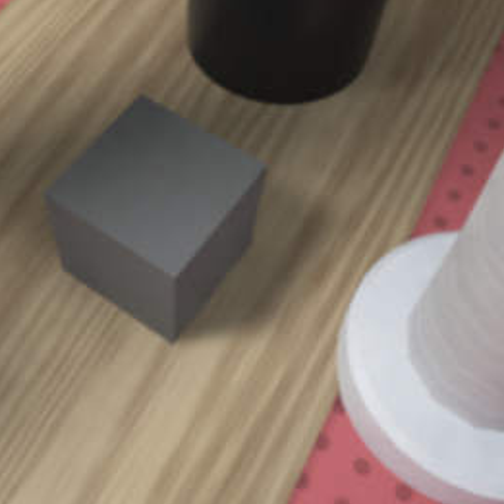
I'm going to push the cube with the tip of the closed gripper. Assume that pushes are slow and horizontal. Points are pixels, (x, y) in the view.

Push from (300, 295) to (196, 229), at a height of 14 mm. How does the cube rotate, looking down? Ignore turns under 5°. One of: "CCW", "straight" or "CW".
CCW
